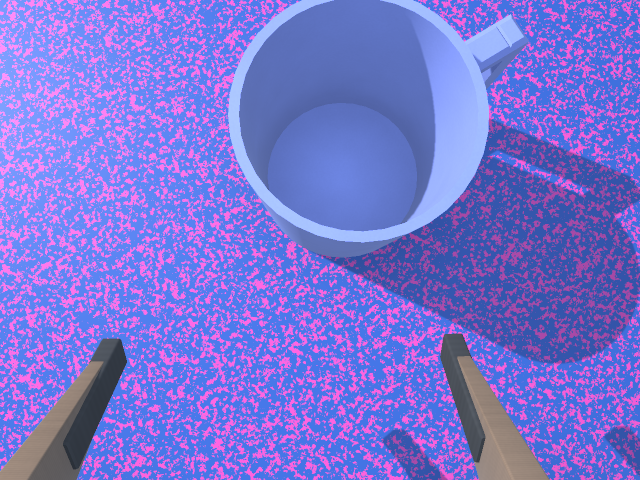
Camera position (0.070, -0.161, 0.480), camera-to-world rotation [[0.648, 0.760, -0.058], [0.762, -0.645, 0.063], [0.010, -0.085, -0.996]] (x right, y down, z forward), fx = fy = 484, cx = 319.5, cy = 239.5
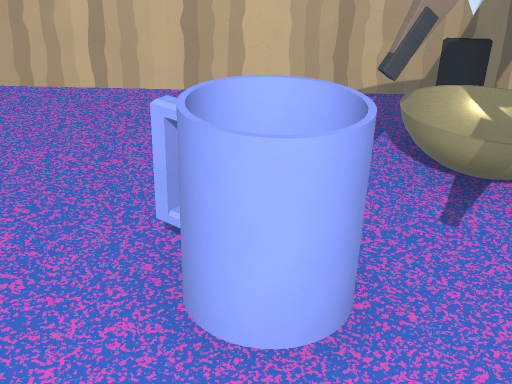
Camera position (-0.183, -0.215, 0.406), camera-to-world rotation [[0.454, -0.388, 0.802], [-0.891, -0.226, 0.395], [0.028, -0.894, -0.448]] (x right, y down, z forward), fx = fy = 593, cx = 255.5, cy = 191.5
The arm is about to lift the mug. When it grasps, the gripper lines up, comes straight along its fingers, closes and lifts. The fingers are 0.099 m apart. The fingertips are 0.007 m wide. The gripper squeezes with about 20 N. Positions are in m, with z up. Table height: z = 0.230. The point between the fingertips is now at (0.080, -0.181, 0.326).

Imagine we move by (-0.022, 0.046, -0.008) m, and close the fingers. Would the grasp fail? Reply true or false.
true
